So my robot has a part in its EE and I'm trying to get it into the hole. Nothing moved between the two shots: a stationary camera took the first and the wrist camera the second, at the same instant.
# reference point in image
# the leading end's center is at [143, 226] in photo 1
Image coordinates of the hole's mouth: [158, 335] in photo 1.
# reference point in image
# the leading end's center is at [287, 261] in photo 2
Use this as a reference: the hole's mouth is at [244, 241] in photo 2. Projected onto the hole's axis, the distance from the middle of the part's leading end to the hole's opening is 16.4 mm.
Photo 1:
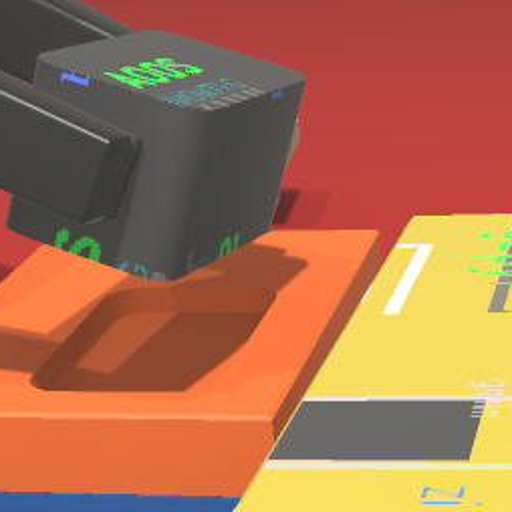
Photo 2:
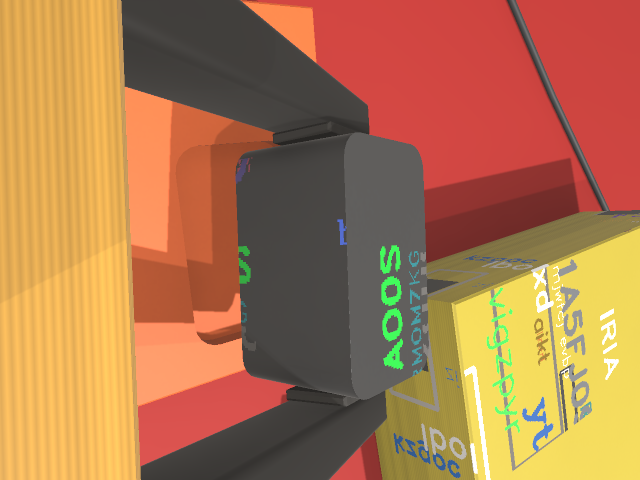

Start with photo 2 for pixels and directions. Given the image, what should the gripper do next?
Tilt the part's tail end 10 degrees toward the bottom of the picture and 15 degrees to the near side, pivoting on its leading end. Turn it 9 degrees counterclockwise, as seen from its tail end. Move the part 2 mm toward the top of the picture and 1 mm to the near side. Then slide it straight in.

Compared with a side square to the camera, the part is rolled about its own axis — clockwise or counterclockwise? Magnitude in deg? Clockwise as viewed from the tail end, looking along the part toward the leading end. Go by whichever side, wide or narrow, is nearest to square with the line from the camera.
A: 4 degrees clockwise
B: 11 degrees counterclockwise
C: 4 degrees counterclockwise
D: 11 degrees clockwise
C

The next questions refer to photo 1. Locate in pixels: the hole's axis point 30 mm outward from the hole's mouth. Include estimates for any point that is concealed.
[135, 124]

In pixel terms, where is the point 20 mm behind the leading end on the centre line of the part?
[175, 83]

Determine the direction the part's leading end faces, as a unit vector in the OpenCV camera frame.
[-0.22, 0.92, 0.32]

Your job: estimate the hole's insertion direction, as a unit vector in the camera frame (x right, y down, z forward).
[0.09, 0.94, 0.32]

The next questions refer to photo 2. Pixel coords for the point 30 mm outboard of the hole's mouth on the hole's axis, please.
[329, 262]

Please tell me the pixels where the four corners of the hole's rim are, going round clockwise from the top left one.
[172, 147], [288, 139], [304, 318], [198, 351]

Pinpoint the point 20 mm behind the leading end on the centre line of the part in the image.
[379, 262]

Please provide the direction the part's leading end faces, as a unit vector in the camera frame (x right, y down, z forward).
[-0.78, 0.02, 0.62]

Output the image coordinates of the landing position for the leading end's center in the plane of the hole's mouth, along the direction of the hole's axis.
[246, 250]

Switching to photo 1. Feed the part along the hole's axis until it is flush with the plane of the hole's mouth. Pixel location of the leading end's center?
[156, 340]
